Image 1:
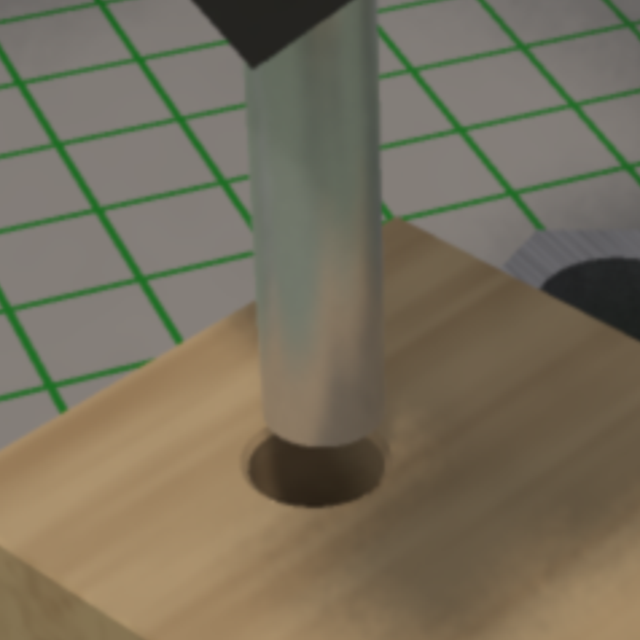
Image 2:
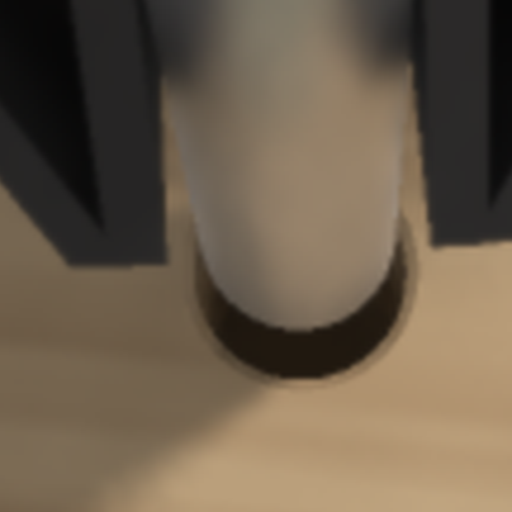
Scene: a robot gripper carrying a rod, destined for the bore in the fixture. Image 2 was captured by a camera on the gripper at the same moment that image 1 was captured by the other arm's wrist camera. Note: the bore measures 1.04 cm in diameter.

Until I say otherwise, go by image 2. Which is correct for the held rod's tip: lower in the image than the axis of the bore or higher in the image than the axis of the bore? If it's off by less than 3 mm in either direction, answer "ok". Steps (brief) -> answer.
Bottom at [297, 230], bore at [300, 270]
Gap along the axis ≈ 5.3 mm
Pushed straight in, it lands at [299, 251]
Its miss has a component of 18.8 px toward the top of the picture
Scale that way ≈ 20.76 px/mm
Offset = 18.8 / 20.76 = 0.9 mm
=> ok

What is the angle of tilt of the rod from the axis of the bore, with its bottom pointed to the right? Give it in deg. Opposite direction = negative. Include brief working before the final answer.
Bottom at [297, 230]
30 mm back along its center line: [286, 75]
If it were straight, that would be at [286, 75]
The difference has a component of 0.0 px to the right
At about 26.18 px/mm, that's 0.0 / 26.18 = 0.0 mm
Its rear end leans asin(0.0 / 30) = 0° that way
=> 0

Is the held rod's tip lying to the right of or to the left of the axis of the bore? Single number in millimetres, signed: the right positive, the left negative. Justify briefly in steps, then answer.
Bottom at [297, 230], bore at [300, 270]
Gap along the axis ≈ 5.3 mm
Pushed straight in, it lands at [299, 251]
Its miss has a component of 1.0 px to the left
Scale that way ≈ 20.53 px/mm
Offset = 1.0 / 20.53 = 0.0 mm
=> 0.0

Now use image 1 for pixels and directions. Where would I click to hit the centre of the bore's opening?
[316, 460]

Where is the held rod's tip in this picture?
[324, 409]

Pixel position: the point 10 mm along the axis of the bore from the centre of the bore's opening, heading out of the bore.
[312, 354]

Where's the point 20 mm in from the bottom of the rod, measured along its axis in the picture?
[315, 184]

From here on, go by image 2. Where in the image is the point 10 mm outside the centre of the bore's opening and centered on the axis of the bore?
[297, 230]

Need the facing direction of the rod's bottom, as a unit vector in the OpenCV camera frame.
[-0.05, -0.06, 1.00]

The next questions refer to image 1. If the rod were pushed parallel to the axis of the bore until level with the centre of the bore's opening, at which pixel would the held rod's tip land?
[326, 464]

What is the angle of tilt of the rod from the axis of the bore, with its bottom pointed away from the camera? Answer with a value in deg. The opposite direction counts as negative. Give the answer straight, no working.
0
